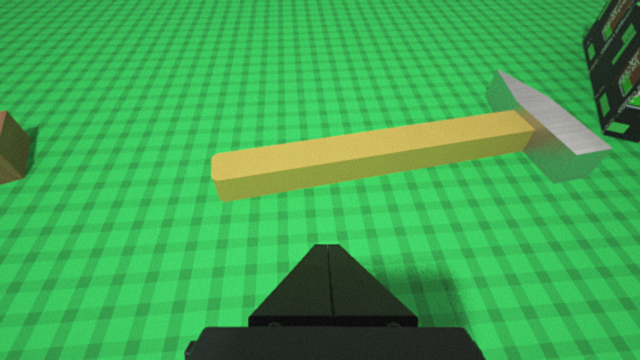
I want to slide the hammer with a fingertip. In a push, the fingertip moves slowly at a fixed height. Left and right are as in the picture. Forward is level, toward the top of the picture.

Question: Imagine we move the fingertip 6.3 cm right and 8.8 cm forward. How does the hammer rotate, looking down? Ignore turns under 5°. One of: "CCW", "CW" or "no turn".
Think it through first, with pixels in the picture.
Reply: The push goes from (326, 251) to (412, 142).
In the picture, it goes mostly up.
The center of mass is at (520, 130).
The push's line passes left of the center of mass.
Pushing up, left of the center of mass, turns it clockwise.
Answer: CW
